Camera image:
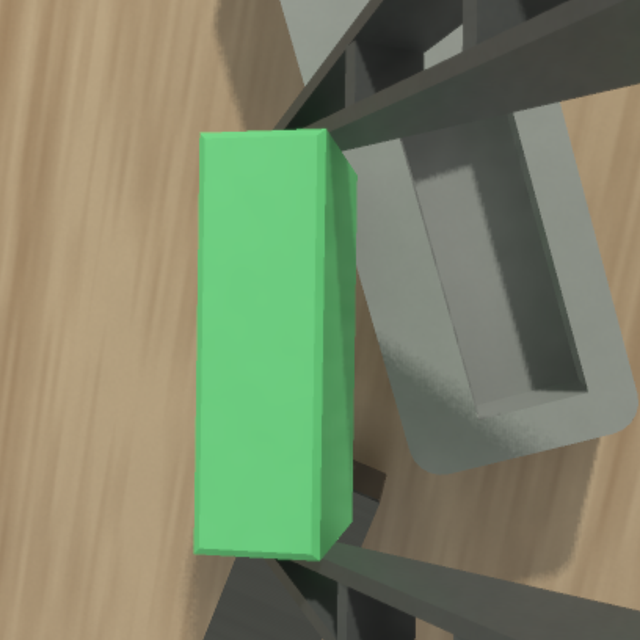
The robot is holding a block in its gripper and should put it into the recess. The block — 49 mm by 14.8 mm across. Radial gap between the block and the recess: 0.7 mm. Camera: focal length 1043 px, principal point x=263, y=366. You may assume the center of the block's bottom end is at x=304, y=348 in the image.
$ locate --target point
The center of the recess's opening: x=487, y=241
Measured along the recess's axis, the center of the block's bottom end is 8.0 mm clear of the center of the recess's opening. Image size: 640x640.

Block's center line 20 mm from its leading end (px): x=277, y=345
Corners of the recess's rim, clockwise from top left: x=385, y=88, x=496, y=52, x=588, y=392, x=478, y=420
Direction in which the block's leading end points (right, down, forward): [0.21, 0.00, 0.98]
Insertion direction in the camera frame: [0.17, -0.14, 0.97]
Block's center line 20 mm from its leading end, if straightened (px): x=282, y=368
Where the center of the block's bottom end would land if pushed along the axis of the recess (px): x=311, y=341
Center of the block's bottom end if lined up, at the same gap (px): x=489, y=242
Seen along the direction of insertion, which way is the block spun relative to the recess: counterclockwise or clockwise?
It's spun clockwise.
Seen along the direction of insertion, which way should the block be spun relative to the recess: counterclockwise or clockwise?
It should be spun counterclockwise.
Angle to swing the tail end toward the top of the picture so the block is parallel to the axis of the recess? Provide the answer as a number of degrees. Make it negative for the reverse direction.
-8
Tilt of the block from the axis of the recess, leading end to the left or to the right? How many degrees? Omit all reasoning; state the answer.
2 degrees right
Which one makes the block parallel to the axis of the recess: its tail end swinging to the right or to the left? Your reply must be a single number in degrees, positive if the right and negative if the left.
2
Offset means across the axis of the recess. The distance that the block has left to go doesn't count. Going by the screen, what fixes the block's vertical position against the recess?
Bring it higher
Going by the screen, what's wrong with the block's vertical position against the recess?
It's low
